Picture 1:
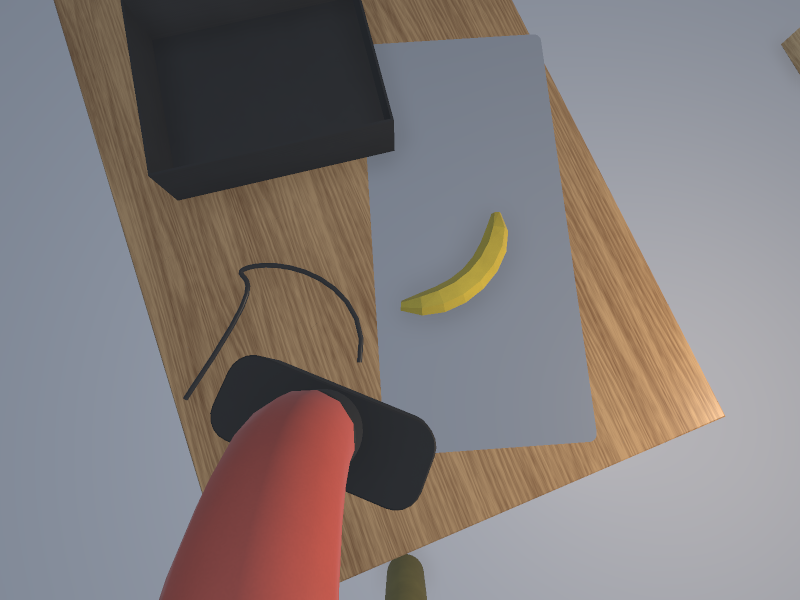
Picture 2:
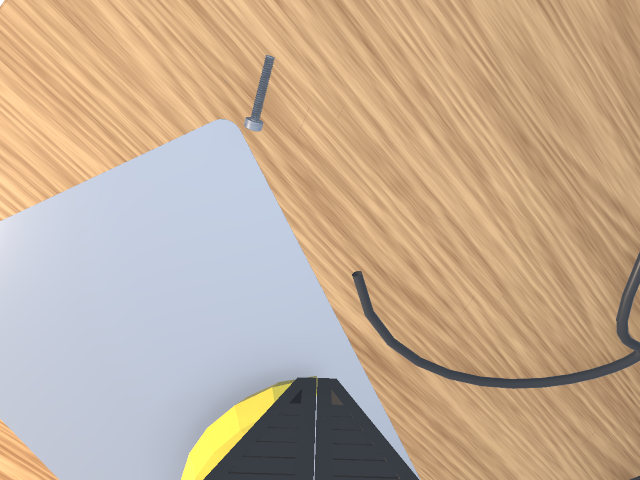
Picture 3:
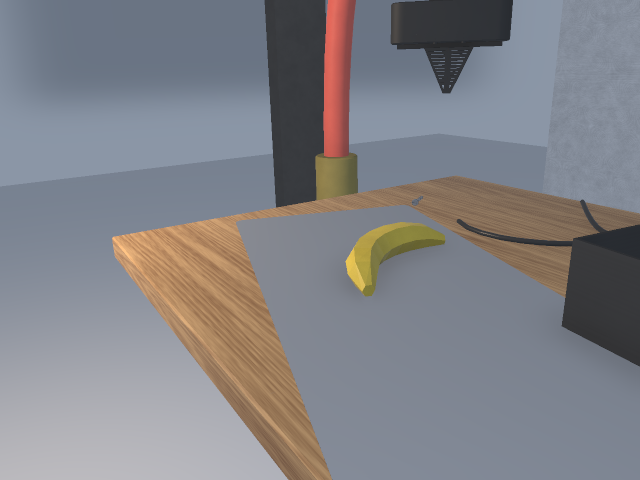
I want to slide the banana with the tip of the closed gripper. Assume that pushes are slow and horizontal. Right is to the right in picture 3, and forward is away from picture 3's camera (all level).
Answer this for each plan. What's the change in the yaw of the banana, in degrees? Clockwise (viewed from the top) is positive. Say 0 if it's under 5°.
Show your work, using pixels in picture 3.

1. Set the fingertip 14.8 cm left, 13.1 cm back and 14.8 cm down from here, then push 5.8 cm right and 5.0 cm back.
Center of mass: (384, 248)
Path: (339, 233) to (394, 246)
Looking along the push, its line passes 1.3 cm left of the center of mass.
Pushing on the left turns it clockwise.
Answer: 20
